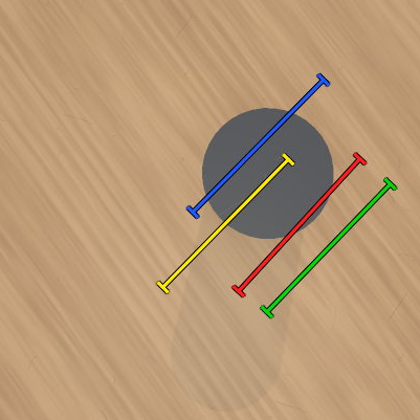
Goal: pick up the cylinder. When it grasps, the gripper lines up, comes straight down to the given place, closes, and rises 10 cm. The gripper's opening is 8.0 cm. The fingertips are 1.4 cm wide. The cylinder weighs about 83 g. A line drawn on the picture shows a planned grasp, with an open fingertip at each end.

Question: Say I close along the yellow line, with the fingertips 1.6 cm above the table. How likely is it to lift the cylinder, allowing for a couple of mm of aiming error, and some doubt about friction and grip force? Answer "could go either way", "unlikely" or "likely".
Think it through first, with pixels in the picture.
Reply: Open fingertips: [162, 287] and [288, 159]
Way in: a finger hits the cylinder at [285, 136].
Answer: unlikely
